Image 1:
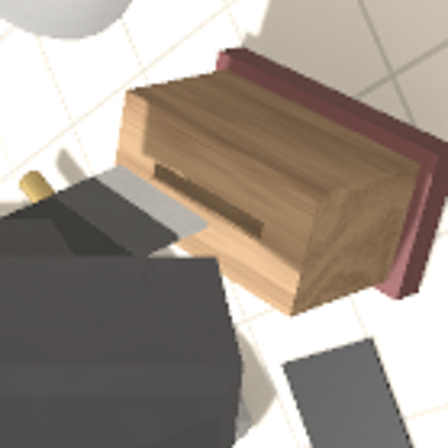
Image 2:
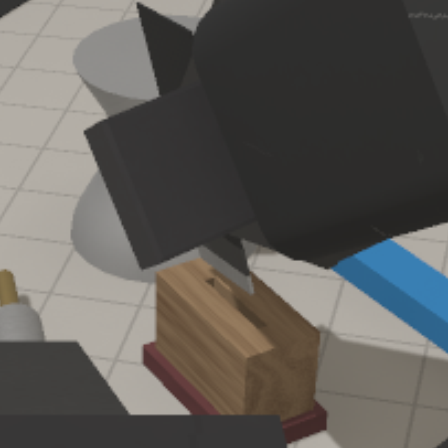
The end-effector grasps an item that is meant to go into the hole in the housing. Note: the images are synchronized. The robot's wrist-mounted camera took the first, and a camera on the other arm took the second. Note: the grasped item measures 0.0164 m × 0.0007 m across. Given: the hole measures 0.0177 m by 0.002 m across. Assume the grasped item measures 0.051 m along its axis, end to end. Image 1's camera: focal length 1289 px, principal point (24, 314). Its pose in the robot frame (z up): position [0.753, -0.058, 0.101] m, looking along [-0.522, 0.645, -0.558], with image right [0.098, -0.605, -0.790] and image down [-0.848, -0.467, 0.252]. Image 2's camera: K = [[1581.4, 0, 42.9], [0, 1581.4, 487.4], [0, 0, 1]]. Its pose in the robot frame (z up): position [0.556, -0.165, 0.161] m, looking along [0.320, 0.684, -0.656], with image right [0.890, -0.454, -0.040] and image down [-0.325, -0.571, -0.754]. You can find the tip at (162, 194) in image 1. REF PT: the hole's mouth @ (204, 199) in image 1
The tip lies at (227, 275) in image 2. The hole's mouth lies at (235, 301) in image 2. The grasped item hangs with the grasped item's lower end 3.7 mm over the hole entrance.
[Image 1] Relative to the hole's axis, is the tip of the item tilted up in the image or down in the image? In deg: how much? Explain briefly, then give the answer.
Tip at (162, 194)
10 mm back along its center line: (91, 226)
If it were straight, that would be at (96, 212)
The difference has a component of 12.2 px down in the image
At about 8.96 px/mm, that's 12.2 / 8.96 = 1.4 mm
Its back end leans asin(1.4 / 10) = 8° that way, so its tip points up in the image
=> up, 8 deg

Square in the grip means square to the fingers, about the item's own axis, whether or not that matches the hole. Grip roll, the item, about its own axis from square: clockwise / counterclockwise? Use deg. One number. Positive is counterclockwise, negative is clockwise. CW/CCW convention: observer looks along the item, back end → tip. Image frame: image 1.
-1

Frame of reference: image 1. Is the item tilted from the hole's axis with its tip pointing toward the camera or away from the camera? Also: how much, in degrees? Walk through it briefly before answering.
If it were straight, the item would be seen about 49° from end-on
It's seen about 60° from end-on
Its back end leans 60 - 49 = 11° away from the camera, so its tip points toward the camera
=> toward, 11 deg

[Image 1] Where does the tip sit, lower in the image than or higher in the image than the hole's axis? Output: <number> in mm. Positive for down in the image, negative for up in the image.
-1.8

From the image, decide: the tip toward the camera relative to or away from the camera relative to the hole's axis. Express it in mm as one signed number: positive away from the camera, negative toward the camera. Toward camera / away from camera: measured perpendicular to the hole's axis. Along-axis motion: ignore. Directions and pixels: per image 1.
+2.6

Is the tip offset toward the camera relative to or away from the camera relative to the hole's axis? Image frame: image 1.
away
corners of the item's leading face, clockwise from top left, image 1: (120, 164), (207, 221), (207, 227), (120, 169)
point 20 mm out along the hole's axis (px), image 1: (70, 237)
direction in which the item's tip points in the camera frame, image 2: [0.27, 0.71, 0.65]
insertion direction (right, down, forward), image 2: [0.04, 0.75, 0.66]
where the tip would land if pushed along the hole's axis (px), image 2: (226, 292)
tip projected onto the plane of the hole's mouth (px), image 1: (185, 188)

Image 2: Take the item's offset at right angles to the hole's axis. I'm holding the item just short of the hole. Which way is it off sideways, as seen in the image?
Left.

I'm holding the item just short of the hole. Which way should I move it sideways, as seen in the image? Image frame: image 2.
Right.
